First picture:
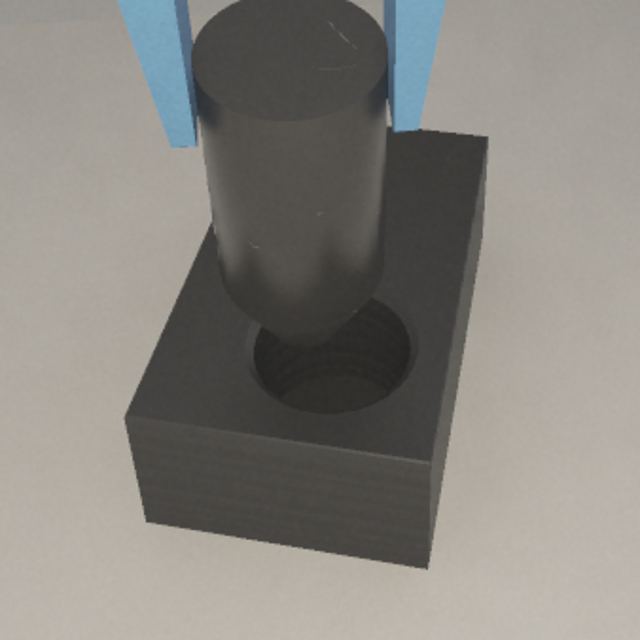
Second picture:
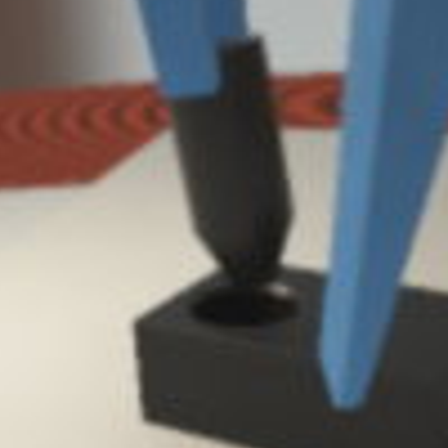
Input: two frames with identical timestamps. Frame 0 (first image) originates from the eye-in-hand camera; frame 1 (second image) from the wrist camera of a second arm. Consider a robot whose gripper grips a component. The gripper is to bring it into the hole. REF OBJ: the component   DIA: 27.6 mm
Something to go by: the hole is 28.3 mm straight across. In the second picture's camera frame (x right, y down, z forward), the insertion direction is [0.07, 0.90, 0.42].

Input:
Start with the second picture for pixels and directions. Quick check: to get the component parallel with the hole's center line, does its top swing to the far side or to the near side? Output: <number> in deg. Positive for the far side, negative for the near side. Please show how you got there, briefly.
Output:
If it were straight, the component would be seen about 69° from end-on
It's seen about 71° from end-on
Its top leans 71 - 69 = 2° to the far side, so its tip points to the near side
Answer: -2
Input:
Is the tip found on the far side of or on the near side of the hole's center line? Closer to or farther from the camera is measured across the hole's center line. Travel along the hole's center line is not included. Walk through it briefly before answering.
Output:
The second picture: tip at (254, 279), hole at (246, 304)
The first picture: tip at (305, 318), hole at (331, 342)
Let g be the gap along the axis, d the offset away from the second picture's camera, and s the offset to the right in the second picture
s ≈ 2.5 mm
In the second picture it looks 6.4 mm out along the axis: 0.93 g + 0.38 d = 6.4
In the first picture it looks -4.5 mm across the axis (right is positive): -0.96 d - 0.29 s = -4.5
Solving: g = 5.3 mm, d = 3.9 mm
Answer: far side
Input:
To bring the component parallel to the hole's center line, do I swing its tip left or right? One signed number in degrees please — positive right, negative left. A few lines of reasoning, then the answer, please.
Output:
Tip at (254, 279)
50 mm back along its center line: (219, 96)
If it were straight, that would be at (244, 94)
The difference has a component of 25.0 px left
At about 3.97 px/mm, that's 25.0 / 3.97 = 6.3 mm
Its top leans asin(6.3 / 50) = 7° that way, so its tip points right
Answer: -7
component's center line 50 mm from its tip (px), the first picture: (294, 119)
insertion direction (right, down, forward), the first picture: [0.00, 0.82, 0.58]
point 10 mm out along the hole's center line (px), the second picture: (244, 268)
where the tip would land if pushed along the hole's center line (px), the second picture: (255, 298)
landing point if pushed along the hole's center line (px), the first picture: (306, 338)
